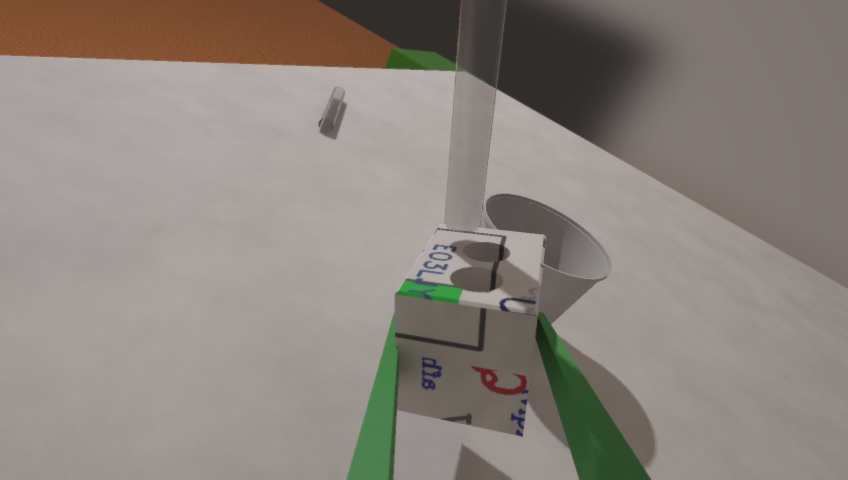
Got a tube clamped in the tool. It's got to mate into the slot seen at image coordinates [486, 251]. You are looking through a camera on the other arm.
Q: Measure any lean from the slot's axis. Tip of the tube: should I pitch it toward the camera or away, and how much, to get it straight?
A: Toward, 3°

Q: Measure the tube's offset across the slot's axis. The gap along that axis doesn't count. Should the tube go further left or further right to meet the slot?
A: right

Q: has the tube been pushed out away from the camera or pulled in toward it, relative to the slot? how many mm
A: pushed out away from the camera, 6.4 mm

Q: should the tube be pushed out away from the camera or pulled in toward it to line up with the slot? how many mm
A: pulled in toward the camera, 6.4 mm

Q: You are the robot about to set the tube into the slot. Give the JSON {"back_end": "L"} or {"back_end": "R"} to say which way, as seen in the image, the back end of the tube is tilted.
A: {"back_end": "R"}
